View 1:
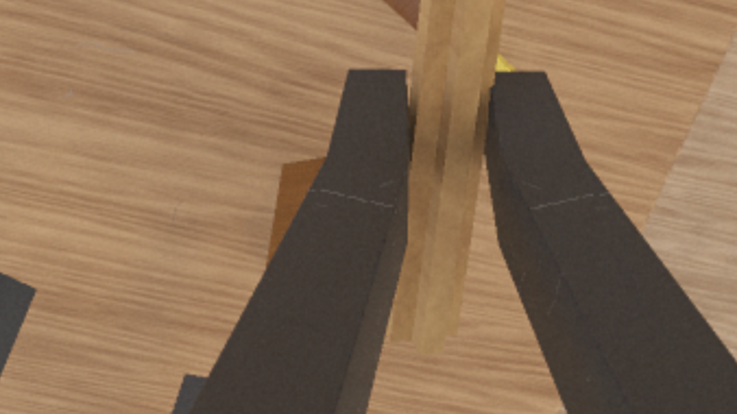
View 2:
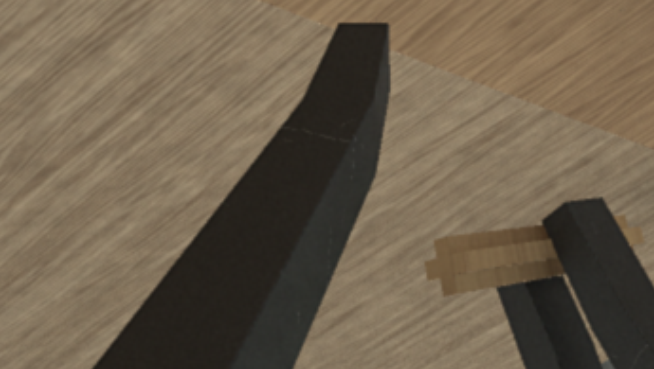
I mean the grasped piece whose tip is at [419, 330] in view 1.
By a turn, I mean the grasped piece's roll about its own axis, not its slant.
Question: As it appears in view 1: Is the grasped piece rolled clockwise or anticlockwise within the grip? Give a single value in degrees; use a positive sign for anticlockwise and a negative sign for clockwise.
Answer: 17

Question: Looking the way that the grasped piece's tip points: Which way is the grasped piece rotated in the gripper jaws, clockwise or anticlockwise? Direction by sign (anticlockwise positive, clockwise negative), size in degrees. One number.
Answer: 17
